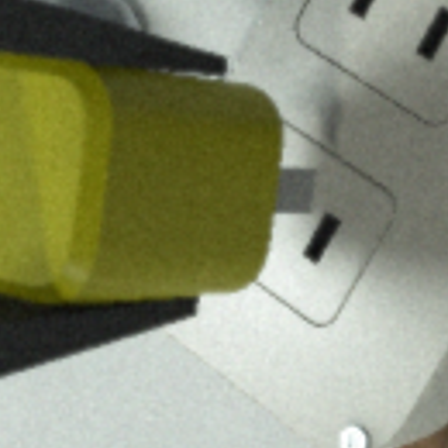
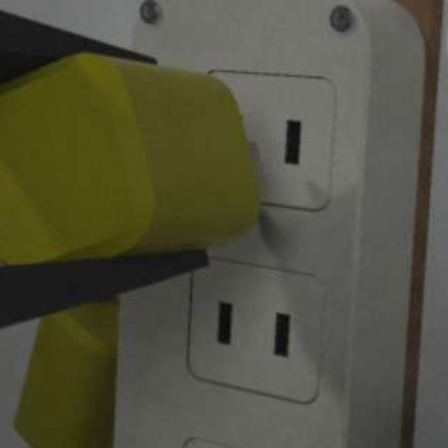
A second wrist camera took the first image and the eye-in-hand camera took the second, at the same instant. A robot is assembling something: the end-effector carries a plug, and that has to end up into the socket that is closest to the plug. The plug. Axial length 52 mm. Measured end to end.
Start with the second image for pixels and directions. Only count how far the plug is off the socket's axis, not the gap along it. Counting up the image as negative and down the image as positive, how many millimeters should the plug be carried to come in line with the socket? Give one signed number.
-5.3 mm
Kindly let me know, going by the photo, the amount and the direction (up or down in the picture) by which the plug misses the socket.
Down, 5.3 mm
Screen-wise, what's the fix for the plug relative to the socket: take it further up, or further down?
Take it further up on the screen.
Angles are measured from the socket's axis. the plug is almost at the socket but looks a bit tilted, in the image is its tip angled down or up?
its tip is angled down.
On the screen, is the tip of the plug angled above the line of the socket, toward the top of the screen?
No
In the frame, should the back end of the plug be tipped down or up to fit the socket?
down
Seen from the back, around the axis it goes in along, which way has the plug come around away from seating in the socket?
Counterclockwise
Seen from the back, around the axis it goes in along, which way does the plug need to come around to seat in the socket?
Clockwise
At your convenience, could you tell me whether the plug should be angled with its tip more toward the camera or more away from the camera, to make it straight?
Toward
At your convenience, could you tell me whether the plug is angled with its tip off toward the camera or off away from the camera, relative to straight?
Away
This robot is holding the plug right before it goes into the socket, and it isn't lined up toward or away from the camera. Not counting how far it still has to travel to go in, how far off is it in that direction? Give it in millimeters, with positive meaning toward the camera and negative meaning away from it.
-1.1 mm
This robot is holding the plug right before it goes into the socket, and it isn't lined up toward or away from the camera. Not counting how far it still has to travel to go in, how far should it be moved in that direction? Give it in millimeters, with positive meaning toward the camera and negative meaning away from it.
+1.1 mm
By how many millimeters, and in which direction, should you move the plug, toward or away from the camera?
1.1 mm toward the camera
